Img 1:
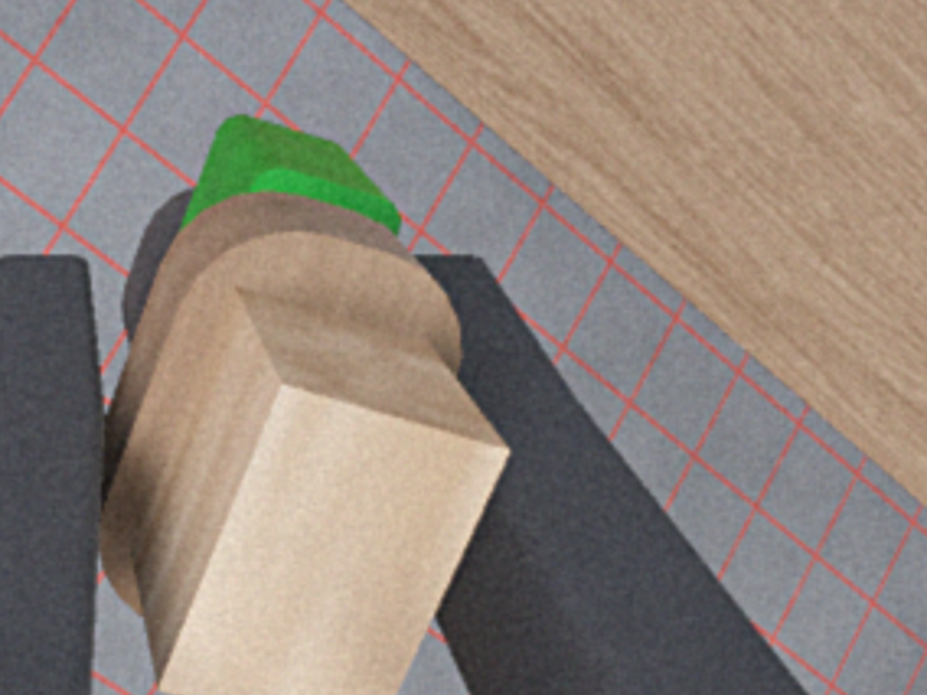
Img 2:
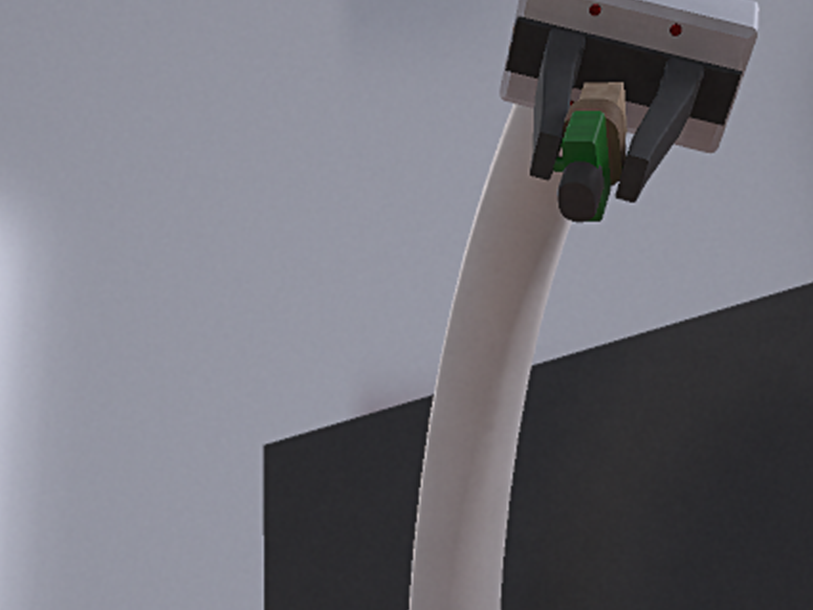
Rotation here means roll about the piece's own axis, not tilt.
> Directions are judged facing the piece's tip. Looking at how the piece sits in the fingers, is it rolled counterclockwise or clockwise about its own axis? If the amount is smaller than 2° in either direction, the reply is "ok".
counterclockwise
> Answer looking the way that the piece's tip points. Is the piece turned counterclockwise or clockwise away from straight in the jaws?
clockwise
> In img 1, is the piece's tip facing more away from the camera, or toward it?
away
